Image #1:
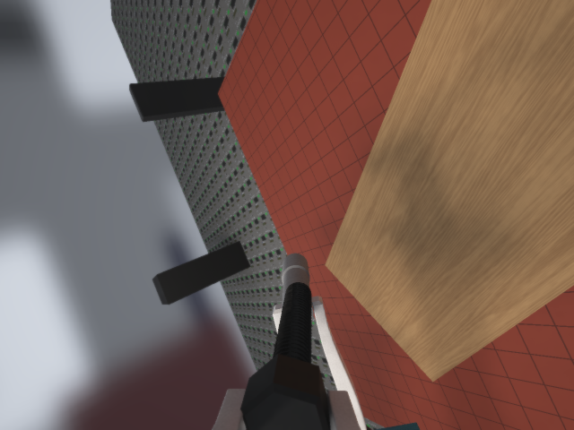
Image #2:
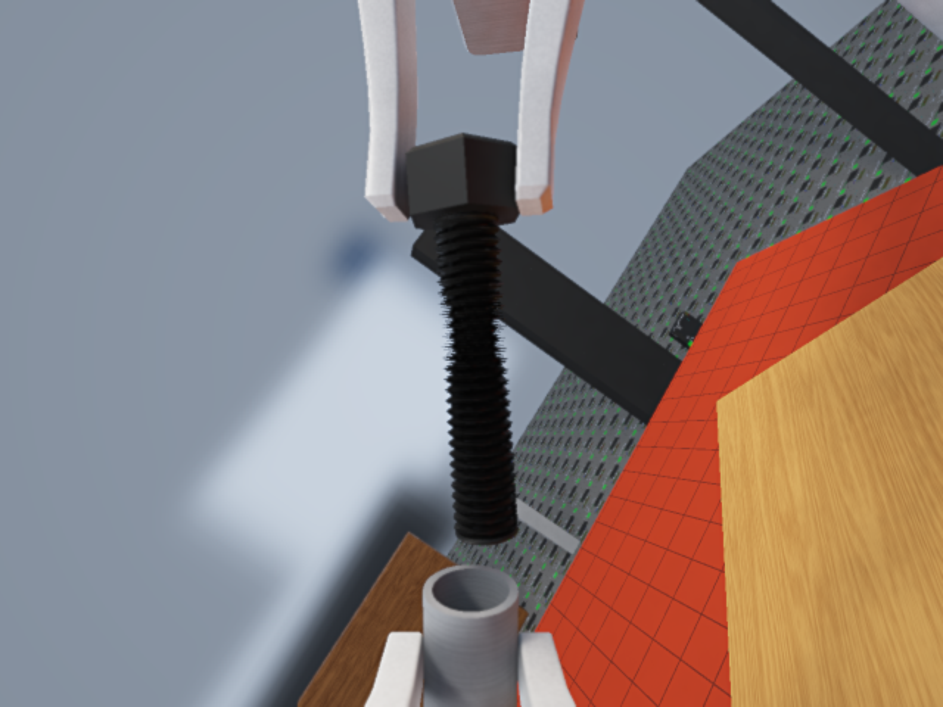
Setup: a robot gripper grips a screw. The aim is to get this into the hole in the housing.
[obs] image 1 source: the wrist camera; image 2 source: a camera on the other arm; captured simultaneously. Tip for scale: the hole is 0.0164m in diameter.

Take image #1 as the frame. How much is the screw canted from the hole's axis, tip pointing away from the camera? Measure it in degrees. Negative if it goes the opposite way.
1
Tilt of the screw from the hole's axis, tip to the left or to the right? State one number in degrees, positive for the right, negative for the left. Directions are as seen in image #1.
4
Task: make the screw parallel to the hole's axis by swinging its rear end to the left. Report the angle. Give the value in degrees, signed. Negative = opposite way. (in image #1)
-4
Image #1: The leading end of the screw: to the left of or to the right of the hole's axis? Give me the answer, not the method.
Right
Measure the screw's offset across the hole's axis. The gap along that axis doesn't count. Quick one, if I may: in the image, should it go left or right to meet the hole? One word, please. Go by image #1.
left
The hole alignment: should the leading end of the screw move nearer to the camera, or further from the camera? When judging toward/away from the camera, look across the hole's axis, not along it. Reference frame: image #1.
Further
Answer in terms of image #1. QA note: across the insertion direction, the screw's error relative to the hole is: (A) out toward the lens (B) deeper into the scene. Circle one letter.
A
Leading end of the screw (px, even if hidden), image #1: [298, 293]
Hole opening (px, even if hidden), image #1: [297, 313]
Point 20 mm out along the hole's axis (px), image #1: [298, 332]
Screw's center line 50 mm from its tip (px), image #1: [293, 345]
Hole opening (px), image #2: [470, 588]
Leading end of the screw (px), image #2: [486, 532]
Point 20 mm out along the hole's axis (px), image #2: [471, 496]
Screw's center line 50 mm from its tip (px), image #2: [473, 326]
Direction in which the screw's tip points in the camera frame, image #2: [0.07, 1.00, 0.05]
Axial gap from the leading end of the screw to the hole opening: 0.52 cm
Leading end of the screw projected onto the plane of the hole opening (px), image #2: [486, 552]
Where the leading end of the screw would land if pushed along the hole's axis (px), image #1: [298, 290]
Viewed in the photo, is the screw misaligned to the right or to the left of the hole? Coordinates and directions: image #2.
Right
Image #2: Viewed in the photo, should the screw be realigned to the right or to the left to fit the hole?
Left
